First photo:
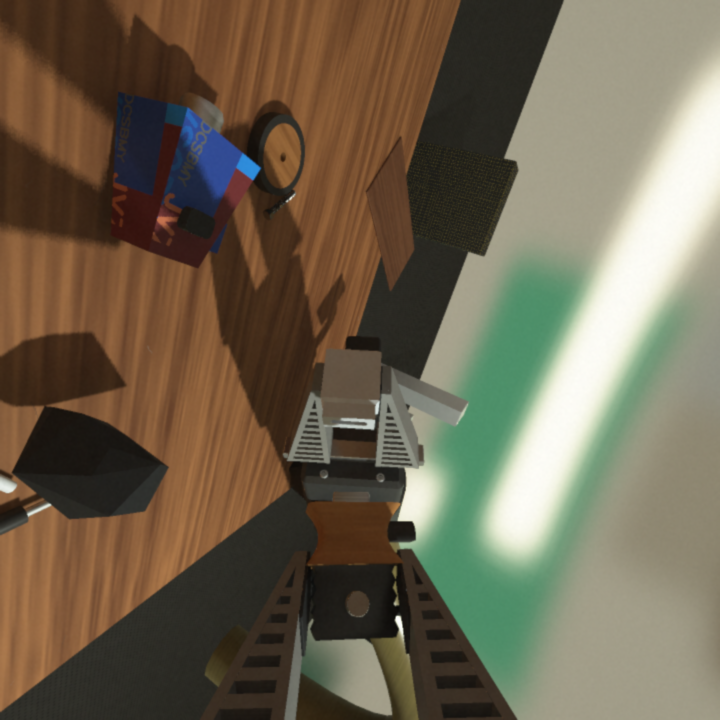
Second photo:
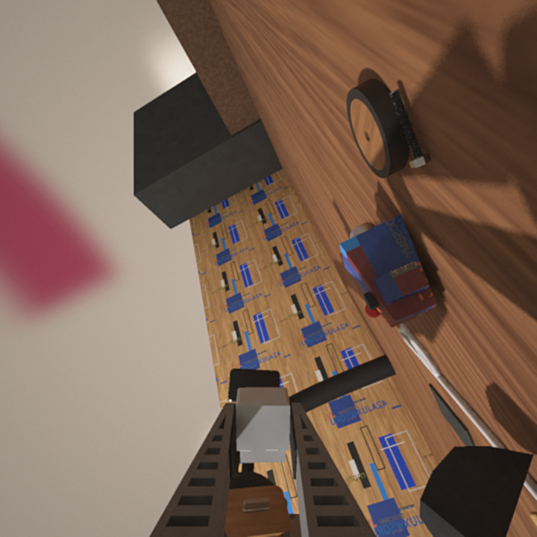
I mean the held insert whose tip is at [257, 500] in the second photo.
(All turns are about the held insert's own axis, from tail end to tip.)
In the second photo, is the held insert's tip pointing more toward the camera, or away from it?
Toward

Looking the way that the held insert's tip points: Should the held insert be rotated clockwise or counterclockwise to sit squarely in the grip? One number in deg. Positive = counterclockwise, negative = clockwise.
9

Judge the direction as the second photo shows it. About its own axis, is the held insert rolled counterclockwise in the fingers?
Yes

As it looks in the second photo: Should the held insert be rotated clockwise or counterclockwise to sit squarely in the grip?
Clockwise
